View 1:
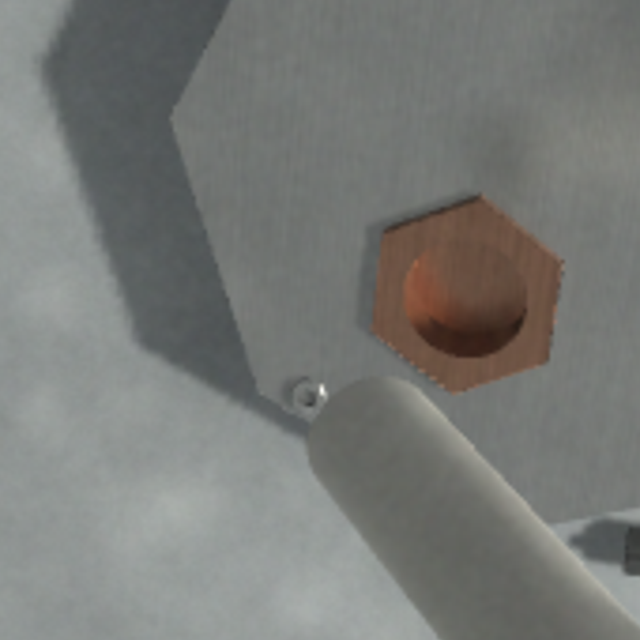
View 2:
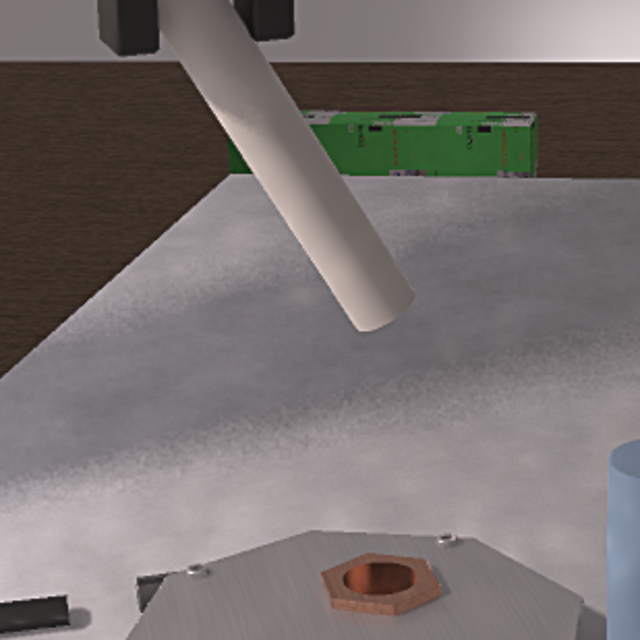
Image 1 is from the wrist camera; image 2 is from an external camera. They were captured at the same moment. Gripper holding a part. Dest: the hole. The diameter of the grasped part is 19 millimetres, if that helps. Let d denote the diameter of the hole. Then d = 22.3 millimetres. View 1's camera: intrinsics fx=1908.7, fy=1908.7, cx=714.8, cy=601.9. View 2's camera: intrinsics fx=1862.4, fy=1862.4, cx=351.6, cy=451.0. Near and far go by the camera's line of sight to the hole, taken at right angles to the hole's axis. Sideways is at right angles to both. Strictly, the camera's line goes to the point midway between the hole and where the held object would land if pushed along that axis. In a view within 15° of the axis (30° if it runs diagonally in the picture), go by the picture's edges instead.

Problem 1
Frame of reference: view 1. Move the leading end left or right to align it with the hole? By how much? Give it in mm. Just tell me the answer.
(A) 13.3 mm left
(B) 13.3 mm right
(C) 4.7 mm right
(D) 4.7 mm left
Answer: C
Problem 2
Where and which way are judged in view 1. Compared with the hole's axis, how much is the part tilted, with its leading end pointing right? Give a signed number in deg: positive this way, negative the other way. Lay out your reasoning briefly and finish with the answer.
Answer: Leading end at (373, 439)
50 mm back along its center line: (518, 610)
If it were straight, that would be at (303, 595)
The difference has a component of 204.8 px right
At about 8.57 px/mm, that's 204.8 / 8.57 = 23.9 mm
Its rear end leans asin(23.9 / 50) = 29° that way, so its leading end points left
Answer: -29
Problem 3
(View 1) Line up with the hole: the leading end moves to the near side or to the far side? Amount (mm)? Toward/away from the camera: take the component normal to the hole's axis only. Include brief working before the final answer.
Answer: View 1: leading end at (373, 439), hole at (465, 299)
View 2: leading end at (385, 310), hole at (380, 578)
Let g be the gap along the axis, d the offset away from view 1's camera, and s the offset to the right in view 1
s ≈ -4.7 mm
In view 1 it looks 22.9 mm out along the axis: 0.32 g + 0.95 d + 0.02 s = 22.9
In view 2 it looks 73.7 mm out along the axis: 0.9 g + 0.44 d + 0.03 s = 73.7
Solving: g = 84.1 mm, d = -4.1 mm
Answer: 4.1 mm to the far side
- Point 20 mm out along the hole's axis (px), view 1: (452, 333)
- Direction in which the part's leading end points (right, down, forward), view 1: [-0.48, -0.47, 0.74]
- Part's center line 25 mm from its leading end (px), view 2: (338, 237)
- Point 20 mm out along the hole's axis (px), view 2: (377, 516)
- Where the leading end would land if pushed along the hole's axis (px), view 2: (395, 583)
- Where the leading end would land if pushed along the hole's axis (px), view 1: (449, 270)
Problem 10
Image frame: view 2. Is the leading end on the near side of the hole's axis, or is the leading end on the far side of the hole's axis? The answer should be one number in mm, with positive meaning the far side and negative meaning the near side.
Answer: -4.0
